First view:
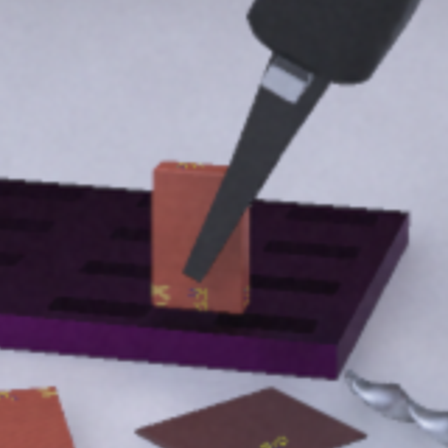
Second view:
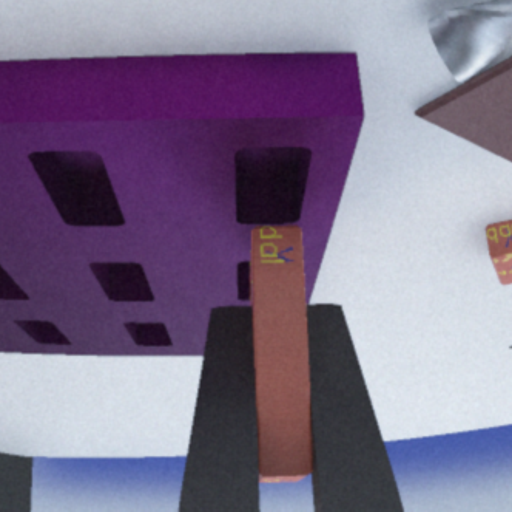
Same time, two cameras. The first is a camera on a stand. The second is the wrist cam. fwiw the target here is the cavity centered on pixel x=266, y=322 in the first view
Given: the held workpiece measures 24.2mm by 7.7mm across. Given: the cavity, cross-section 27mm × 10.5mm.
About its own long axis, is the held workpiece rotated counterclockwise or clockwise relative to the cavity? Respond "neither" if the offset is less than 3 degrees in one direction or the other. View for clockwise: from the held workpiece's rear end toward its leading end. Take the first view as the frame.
neither

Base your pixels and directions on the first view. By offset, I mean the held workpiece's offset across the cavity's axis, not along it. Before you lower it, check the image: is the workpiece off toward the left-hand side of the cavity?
Yes

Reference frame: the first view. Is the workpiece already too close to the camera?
No

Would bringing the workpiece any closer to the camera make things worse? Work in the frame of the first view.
No

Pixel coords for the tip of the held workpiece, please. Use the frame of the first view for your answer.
(200, 305)

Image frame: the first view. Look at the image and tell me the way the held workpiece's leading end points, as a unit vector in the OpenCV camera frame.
[-0.02, 0.97, 0.24]

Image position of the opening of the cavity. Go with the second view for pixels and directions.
(270, 190)

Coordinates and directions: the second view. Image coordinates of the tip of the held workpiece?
(273, 251)

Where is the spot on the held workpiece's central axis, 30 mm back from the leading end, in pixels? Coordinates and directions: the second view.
(279, 429)

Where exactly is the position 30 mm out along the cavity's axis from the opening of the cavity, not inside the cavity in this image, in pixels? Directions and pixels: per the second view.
(278, 391)

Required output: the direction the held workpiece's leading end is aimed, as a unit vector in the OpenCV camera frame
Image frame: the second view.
[-0.01, -0.87, 0.49]

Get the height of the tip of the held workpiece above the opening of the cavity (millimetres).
3.3 mm

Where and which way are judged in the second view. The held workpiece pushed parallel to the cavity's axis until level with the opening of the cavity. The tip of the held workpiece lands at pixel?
(272, 232)

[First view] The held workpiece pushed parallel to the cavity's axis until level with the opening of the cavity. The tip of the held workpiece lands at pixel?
(200, 317)

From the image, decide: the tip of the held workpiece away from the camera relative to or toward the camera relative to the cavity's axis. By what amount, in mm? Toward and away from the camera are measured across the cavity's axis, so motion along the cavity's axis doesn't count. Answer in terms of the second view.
away, 17.4 mm
